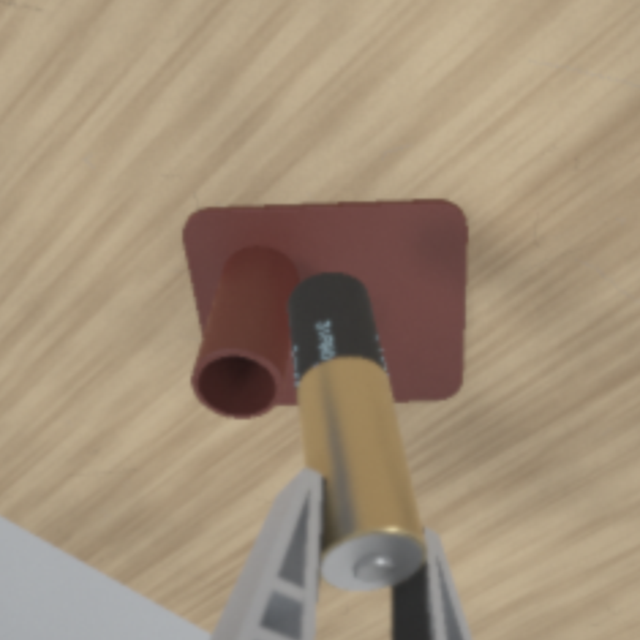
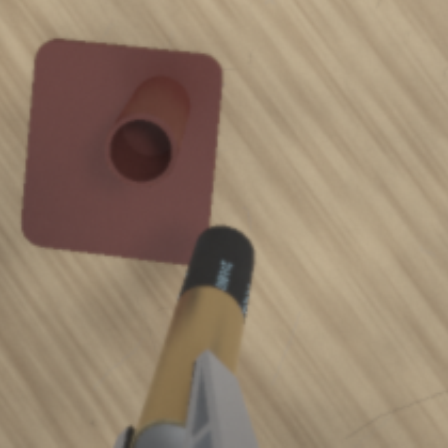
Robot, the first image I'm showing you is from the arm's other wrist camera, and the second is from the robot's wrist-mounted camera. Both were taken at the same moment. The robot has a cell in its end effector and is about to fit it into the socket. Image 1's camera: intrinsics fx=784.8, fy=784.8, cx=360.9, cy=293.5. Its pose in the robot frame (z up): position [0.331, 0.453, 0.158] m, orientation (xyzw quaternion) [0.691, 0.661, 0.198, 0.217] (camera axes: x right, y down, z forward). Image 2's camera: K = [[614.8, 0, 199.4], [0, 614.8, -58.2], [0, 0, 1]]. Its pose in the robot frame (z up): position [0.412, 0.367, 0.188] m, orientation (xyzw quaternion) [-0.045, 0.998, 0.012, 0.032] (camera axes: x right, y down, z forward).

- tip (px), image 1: (328, 302)
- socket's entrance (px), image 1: (237, 386)
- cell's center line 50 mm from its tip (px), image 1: (372, 563)
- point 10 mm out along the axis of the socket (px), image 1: (229, 422)
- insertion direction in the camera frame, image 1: [0.01, -0.56, 0.83]
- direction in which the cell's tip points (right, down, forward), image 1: [-0.14, -0.65, 0.75]
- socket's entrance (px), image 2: (140, 150)
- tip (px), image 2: (225, 252)
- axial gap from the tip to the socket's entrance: 5 mm
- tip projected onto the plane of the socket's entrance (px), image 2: (225, 242)
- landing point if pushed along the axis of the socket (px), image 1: (329, 287)
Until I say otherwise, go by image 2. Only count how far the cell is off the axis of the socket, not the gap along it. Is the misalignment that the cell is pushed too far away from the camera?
Yes
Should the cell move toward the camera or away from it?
toward
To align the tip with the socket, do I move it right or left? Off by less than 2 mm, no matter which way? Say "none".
left
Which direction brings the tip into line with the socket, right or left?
left
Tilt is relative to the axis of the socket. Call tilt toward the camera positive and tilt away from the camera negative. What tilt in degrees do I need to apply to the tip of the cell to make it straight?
-9°
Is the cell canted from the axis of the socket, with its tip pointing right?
yes
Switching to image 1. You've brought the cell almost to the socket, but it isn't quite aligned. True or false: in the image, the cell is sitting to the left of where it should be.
False
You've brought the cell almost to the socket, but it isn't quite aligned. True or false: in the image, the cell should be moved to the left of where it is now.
True
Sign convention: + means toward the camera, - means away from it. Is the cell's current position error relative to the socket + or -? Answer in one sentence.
The error is +.
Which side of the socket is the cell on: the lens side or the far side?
the lens side
